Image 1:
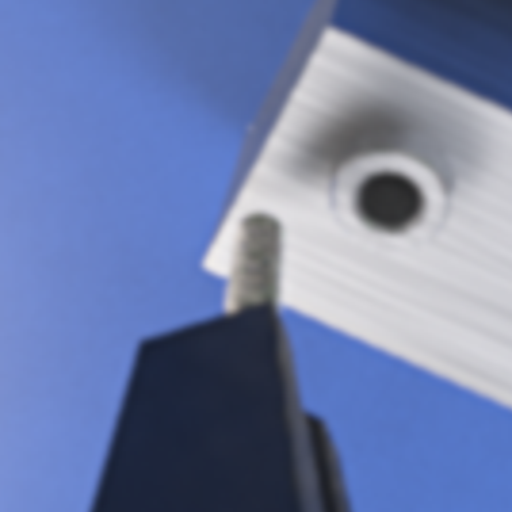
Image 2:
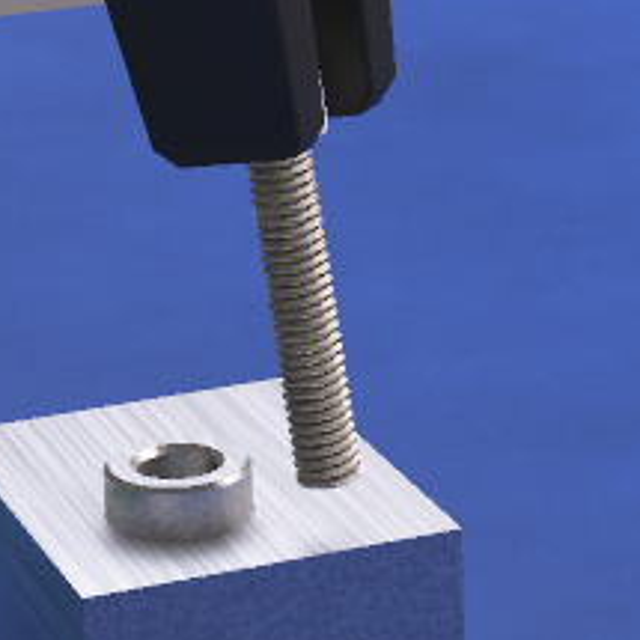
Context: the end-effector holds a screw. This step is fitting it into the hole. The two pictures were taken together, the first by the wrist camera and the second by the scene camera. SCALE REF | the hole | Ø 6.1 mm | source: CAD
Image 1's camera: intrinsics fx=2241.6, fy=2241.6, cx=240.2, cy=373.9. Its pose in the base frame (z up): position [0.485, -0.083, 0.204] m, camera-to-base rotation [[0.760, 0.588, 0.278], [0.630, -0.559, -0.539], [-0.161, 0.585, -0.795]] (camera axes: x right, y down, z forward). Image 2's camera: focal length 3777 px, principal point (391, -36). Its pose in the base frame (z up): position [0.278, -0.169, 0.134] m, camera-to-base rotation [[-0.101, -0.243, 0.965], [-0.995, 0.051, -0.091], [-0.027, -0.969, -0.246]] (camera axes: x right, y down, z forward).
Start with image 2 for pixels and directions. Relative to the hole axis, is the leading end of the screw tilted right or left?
Right
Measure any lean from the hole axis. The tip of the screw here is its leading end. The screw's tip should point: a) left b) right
a
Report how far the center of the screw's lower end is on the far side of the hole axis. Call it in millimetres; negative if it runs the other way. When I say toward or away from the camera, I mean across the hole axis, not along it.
-5.8
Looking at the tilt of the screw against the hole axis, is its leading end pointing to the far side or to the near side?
Near side
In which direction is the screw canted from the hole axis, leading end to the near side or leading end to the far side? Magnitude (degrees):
Near side, 2°
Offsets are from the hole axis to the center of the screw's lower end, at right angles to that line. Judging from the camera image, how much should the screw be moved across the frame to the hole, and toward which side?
11.2 mm toward the left
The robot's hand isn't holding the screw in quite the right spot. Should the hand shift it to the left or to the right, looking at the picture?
It should shift it to the left.
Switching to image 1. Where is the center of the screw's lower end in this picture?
(260, 233)
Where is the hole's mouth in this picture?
(389, 202)
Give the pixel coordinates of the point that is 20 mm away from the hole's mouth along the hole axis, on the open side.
(363, 326)
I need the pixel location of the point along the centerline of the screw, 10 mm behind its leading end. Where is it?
(255, 288)
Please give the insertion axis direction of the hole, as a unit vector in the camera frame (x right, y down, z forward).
[0.16, -0.58, 0.80]
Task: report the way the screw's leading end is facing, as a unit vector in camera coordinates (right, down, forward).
[0.05, -0.54, 0.84]
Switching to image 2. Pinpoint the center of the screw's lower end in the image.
(329, 478)
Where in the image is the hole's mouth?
(177, 460)
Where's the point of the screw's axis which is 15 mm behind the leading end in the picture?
(298, 284)
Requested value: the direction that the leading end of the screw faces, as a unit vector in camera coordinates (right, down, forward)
[0.15, 0.97, 0.21]
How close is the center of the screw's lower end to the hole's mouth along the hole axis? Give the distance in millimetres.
0.4 mm
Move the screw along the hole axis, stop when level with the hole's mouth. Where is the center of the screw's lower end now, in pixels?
(329, 483)
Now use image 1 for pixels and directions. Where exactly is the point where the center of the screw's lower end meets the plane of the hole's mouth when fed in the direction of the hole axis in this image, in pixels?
(260, 231)
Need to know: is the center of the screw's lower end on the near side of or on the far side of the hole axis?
Far side
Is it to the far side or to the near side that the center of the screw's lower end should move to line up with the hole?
Near side
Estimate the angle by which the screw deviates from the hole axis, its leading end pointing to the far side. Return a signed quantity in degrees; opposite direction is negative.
4
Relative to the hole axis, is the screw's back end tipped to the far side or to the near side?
Near side
